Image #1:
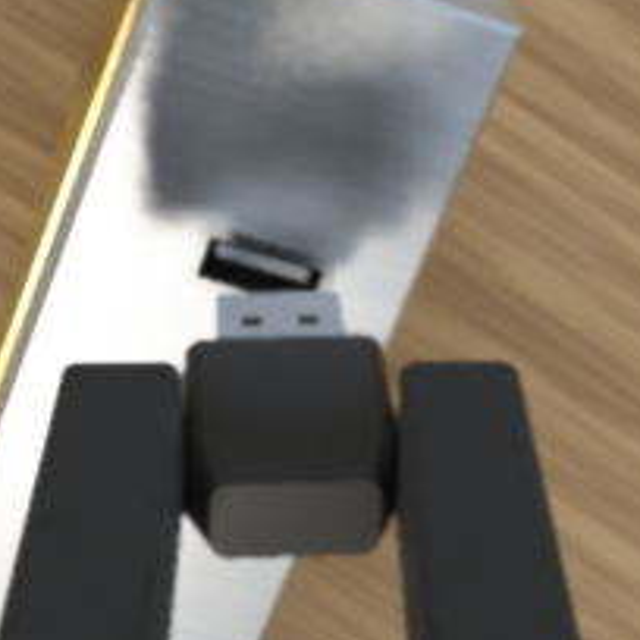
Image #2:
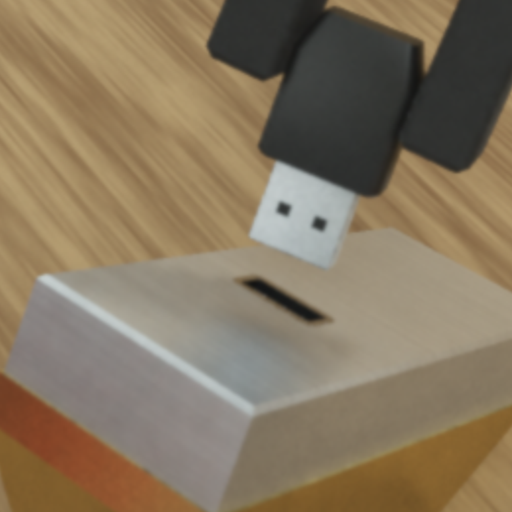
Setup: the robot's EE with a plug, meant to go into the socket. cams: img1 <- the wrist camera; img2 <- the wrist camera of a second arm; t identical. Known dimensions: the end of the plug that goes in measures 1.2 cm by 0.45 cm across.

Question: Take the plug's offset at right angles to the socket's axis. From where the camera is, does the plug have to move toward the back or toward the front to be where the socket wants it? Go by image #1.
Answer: front
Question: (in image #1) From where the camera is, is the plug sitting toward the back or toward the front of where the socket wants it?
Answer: back
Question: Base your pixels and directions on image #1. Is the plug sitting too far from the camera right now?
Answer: Yes
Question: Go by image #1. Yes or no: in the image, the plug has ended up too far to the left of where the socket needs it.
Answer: No
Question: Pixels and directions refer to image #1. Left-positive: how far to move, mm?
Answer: 1 mm
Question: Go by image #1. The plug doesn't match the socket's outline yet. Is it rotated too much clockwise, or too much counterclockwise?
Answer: It's rotated too much counterclockwise.
